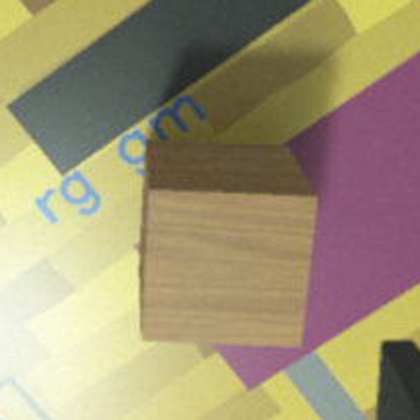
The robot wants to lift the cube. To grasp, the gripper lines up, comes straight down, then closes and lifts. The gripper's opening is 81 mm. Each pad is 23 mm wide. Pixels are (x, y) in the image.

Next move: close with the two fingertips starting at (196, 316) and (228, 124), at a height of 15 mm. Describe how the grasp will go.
It's held firmly, and lifts cleanly.
